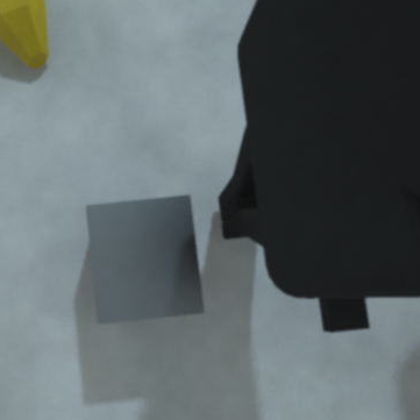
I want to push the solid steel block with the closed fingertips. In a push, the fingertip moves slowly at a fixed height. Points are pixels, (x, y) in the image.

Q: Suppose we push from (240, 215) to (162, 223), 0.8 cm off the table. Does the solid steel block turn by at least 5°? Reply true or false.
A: true
